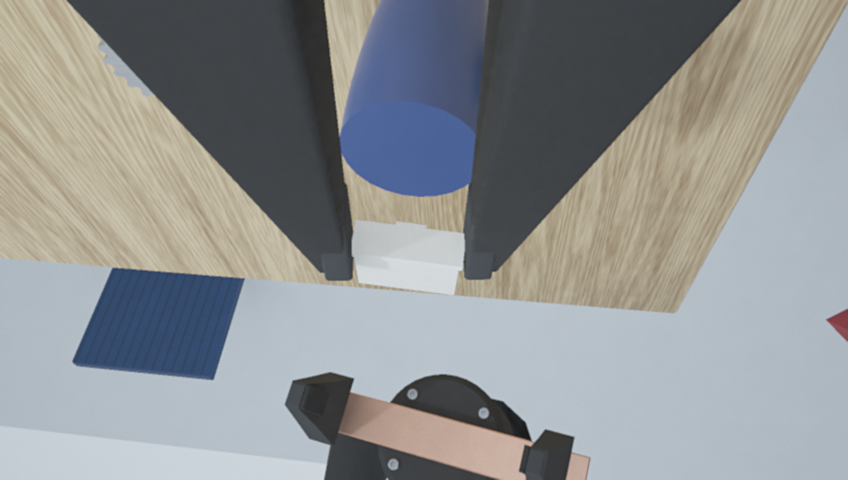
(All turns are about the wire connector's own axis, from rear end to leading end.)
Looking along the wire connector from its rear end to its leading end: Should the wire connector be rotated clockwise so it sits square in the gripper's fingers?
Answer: No
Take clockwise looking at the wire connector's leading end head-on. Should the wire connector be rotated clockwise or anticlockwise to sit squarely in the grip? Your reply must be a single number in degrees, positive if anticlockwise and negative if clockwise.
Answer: -8
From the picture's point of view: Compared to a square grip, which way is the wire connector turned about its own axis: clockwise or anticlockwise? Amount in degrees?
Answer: 8° clockwise
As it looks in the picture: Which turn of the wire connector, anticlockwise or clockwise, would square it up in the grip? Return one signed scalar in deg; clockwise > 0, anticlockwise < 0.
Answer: -8
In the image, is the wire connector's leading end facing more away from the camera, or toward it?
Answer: Away
